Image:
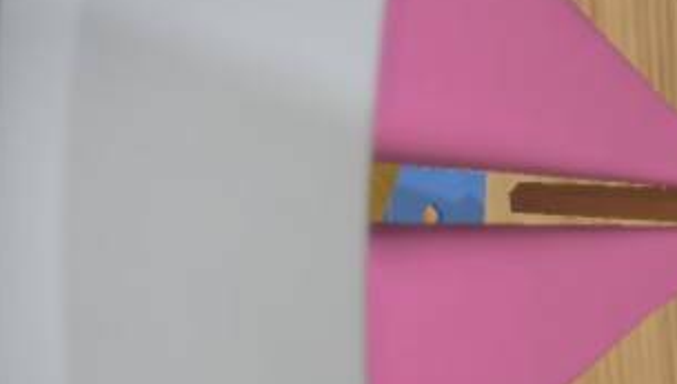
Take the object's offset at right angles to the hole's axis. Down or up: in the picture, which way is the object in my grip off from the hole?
up
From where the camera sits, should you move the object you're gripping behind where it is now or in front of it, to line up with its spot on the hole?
In front
